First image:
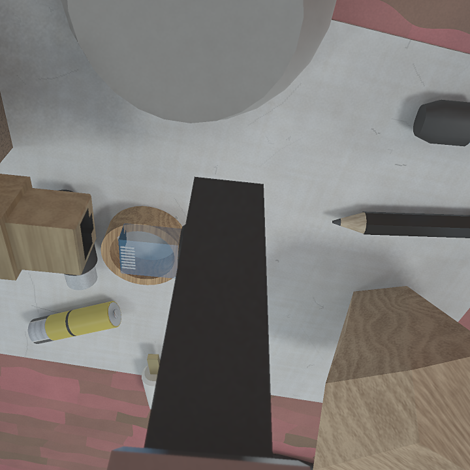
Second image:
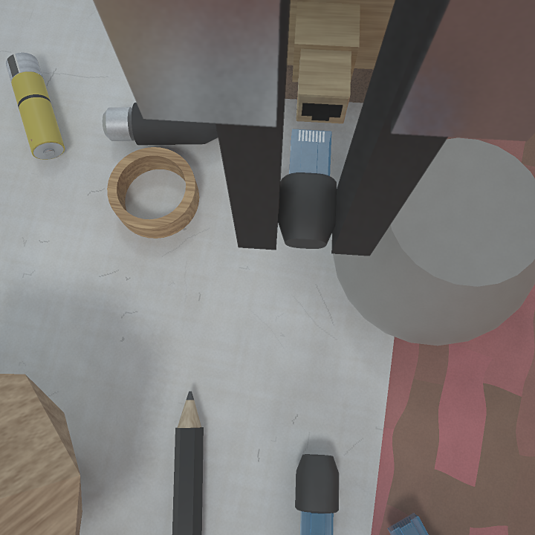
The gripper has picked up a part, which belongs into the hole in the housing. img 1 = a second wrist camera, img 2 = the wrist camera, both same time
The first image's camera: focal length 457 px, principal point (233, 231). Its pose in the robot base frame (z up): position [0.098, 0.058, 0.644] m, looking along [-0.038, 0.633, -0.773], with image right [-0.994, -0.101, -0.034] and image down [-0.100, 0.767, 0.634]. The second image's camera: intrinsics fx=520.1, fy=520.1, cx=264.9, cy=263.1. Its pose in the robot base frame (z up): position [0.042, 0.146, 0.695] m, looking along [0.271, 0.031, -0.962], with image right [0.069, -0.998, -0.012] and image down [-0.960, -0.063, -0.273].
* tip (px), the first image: (122, 248)
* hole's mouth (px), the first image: (86, 234)
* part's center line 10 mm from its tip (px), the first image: (160, 252)
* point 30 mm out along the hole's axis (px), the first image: (203, 246)
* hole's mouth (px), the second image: (321, 110)
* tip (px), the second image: (311, 135)
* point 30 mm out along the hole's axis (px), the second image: (317, 202)
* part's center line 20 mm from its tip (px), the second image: (307, 197)
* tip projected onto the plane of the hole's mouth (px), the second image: (312, 108)
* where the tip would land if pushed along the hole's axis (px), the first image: (86, 244)
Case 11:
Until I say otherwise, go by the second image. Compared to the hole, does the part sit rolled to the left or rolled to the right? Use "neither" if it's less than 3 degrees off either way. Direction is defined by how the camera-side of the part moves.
neither
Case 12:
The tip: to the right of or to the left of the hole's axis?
left
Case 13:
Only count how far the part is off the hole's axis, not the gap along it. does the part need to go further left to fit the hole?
no
